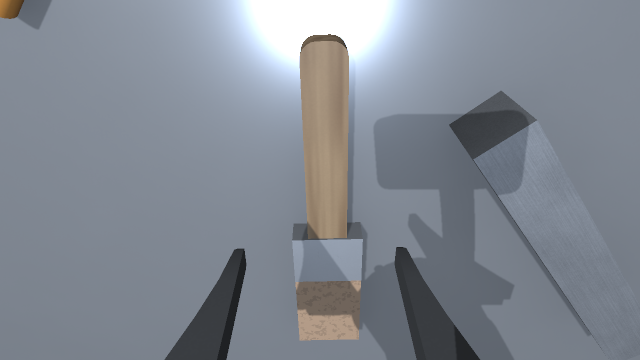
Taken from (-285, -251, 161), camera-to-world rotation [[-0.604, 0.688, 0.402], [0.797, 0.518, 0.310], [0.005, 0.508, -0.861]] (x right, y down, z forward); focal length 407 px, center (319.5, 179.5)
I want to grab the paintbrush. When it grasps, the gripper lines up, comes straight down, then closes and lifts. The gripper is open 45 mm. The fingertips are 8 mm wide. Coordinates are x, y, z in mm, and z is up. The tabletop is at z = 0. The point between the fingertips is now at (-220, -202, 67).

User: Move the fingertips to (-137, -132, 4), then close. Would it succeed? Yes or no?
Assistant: Yes

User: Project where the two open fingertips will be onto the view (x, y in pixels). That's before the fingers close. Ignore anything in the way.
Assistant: (290, 328) and (369, 327)

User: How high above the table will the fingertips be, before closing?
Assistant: 4 mm

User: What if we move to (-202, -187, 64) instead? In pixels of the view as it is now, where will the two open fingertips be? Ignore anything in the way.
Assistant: (256, 305) and (390, 304)

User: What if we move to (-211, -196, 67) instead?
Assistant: (246, 281) and (390, 279)

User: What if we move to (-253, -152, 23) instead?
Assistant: (413, 189) and (525, 188)
